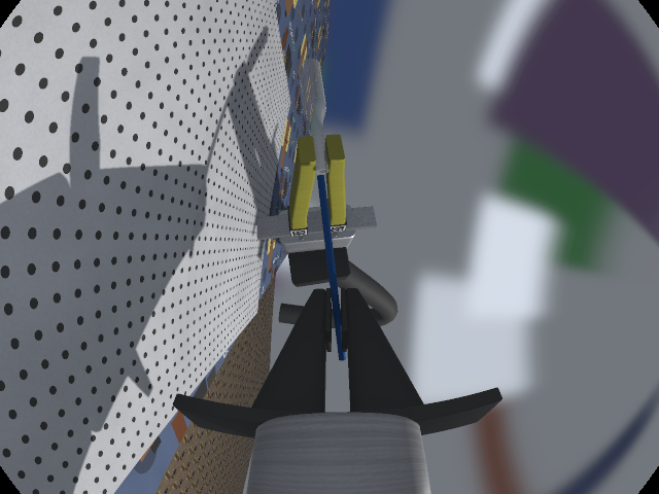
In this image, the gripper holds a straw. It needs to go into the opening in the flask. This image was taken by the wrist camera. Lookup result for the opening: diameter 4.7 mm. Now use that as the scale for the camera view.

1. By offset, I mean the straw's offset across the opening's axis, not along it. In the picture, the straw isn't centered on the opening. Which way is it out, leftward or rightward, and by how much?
Leftward, 1.3 mm
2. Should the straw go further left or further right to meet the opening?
right
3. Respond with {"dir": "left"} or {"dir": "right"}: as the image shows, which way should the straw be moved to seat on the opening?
{"dir": "right"}
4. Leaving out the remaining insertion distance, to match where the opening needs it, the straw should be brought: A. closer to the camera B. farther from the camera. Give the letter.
B
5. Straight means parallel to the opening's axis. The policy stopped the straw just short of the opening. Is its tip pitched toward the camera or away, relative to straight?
Its tip is pitched toward the camera.
